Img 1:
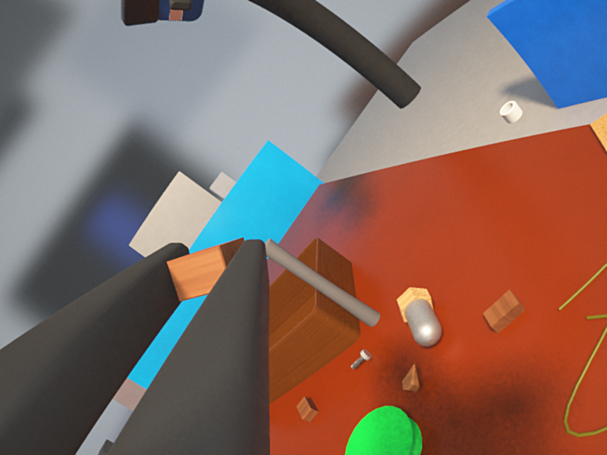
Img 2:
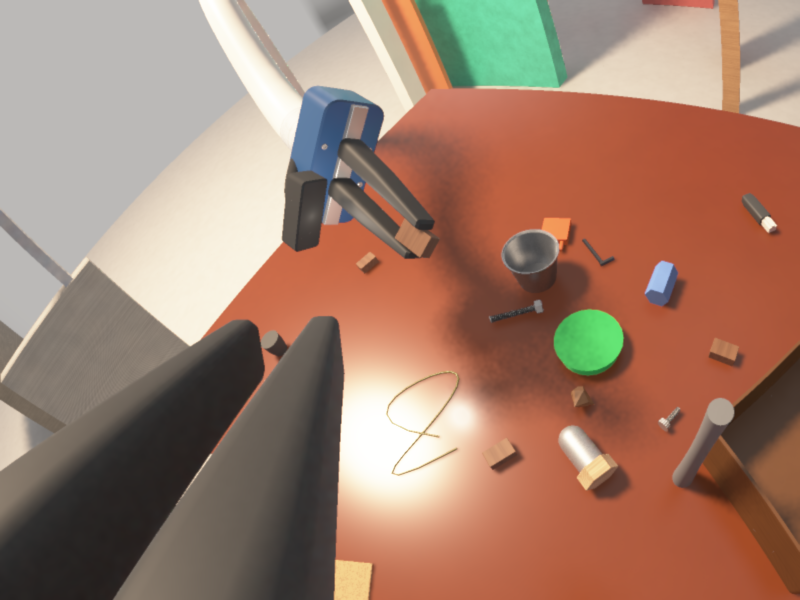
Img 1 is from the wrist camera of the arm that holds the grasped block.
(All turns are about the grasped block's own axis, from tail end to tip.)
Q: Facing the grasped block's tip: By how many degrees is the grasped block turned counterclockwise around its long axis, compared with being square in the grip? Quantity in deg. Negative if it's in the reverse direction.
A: -14
